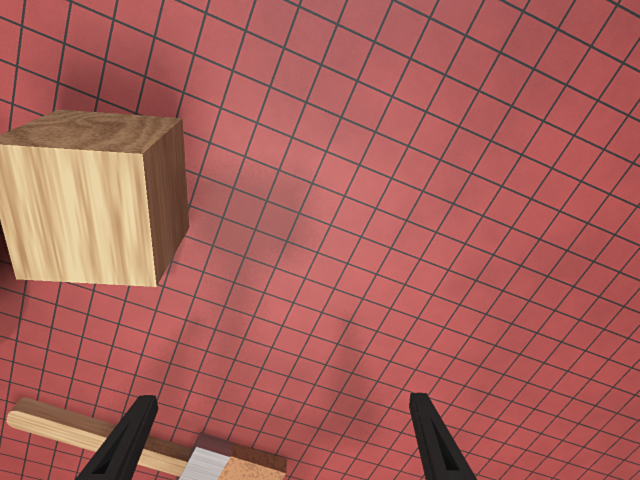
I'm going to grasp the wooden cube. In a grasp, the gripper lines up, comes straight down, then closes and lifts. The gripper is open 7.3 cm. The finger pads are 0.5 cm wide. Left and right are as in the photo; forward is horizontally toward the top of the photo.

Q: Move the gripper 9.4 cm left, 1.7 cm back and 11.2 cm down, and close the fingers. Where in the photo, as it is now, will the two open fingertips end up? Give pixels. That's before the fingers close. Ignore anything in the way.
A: (46, 260) and (187, 259)

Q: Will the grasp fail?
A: Yes

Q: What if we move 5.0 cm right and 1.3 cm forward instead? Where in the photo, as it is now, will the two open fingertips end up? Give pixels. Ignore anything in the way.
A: (329, 367) and (591, 365)

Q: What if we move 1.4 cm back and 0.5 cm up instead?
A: (159, 448) and (408, 446)
